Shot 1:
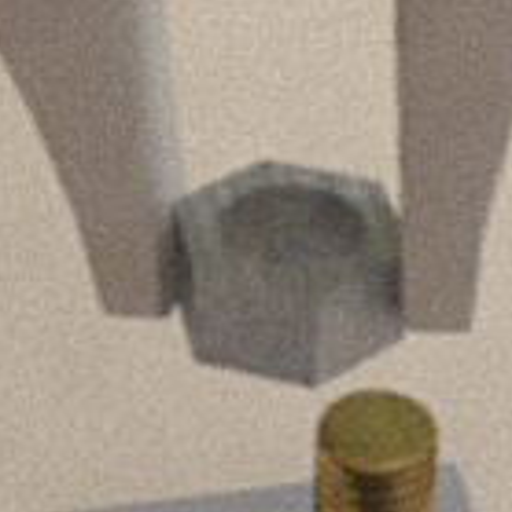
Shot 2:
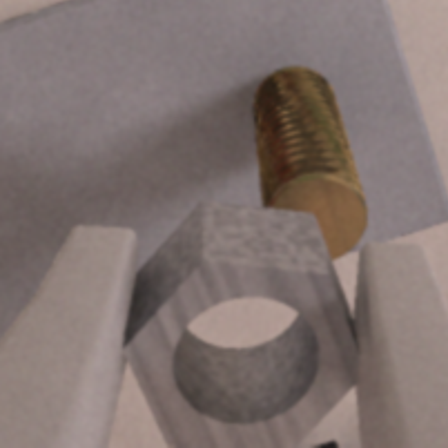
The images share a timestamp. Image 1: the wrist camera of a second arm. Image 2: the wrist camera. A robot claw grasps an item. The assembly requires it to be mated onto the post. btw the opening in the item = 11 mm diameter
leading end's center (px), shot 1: (286, 317)
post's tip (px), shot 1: (377, 425)
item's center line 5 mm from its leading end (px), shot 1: (289, 263)
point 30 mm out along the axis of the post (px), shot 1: (399, 97)
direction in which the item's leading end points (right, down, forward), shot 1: [0.00, 0.74, 0.68]
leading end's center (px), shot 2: (240, 291)
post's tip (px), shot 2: (316, 221)
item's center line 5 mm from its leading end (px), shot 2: (243, 330)
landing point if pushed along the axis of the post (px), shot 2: (236, 221)
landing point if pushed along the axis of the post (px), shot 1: (284, 415)
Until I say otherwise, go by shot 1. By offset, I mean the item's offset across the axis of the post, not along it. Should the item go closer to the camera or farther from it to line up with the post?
Closer
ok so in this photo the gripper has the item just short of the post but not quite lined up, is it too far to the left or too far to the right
too far to the left
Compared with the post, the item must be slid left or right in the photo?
Right
